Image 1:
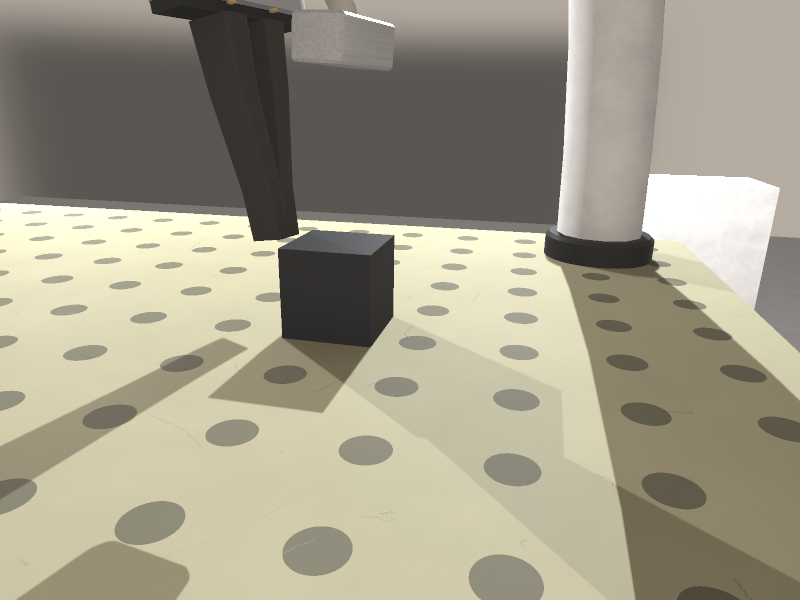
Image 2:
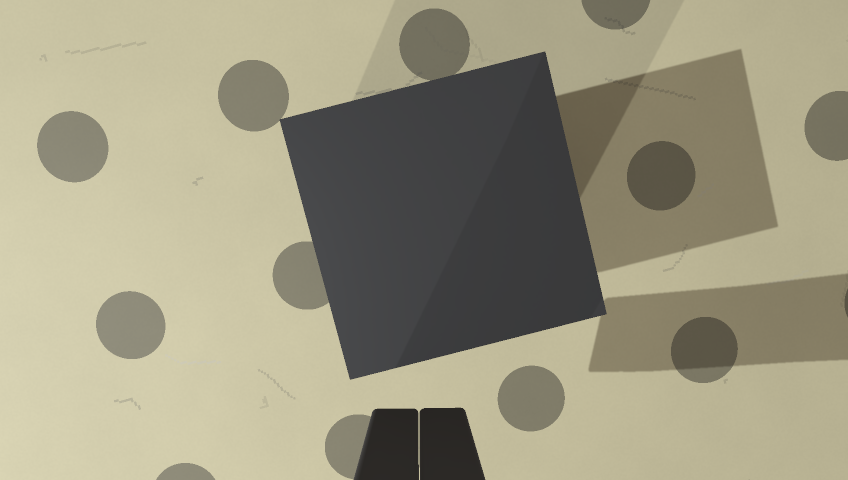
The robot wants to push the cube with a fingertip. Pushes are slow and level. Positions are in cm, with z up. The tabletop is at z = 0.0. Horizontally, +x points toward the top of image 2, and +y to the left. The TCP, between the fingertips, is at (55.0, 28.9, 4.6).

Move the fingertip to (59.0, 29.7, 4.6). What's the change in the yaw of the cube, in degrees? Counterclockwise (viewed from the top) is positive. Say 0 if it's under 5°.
-30
